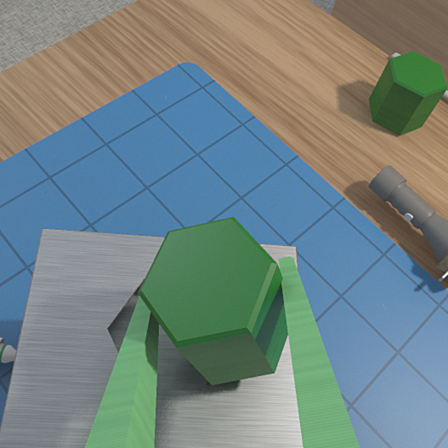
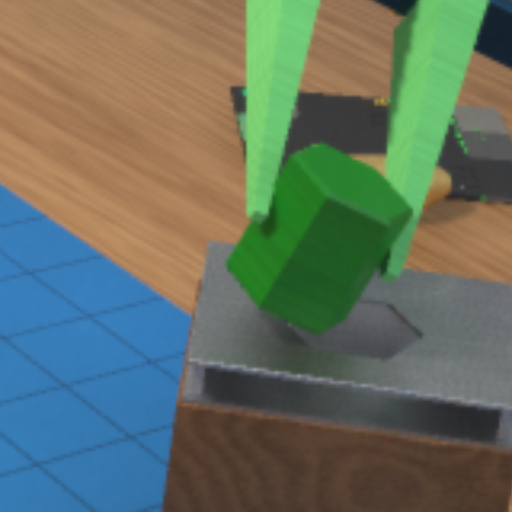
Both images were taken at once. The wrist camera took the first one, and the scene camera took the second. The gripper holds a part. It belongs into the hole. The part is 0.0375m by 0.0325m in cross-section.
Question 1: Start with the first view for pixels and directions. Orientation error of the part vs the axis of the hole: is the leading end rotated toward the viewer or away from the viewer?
Away
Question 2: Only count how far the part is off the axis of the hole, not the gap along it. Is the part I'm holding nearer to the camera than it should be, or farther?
It's farther than it should be.
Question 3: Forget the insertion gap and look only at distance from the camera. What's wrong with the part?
Too far from the camera.
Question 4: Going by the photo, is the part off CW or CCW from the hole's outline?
It's off 7° CCW.
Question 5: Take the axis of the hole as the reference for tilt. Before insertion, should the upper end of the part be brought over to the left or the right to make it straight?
right
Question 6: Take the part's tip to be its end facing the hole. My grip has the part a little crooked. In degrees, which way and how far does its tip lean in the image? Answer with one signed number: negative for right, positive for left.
-20°
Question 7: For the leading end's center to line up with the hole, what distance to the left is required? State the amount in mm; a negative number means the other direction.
+18.5
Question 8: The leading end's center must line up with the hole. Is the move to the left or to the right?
Left
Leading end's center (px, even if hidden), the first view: (236, 326)
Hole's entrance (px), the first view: (171, 331)
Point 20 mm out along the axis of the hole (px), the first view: (176, 308)
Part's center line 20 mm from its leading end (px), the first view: (222, 302)
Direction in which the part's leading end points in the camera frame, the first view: [0.23, 0.57, 0.79]
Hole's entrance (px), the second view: (351, 325)
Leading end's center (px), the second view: (283, 295)
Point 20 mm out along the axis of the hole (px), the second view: (362, 259)
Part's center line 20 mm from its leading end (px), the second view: (319, 236)
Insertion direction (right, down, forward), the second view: [-0.11, 0.89, 0.44]
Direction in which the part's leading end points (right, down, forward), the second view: [-0.46, 0.79, 0.41]
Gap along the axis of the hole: 6.4 mm
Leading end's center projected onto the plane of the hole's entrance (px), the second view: (280, 315)
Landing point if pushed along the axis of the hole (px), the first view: (233, 333)
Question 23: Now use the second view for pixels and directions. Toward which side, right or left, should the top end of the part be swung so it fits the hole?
left
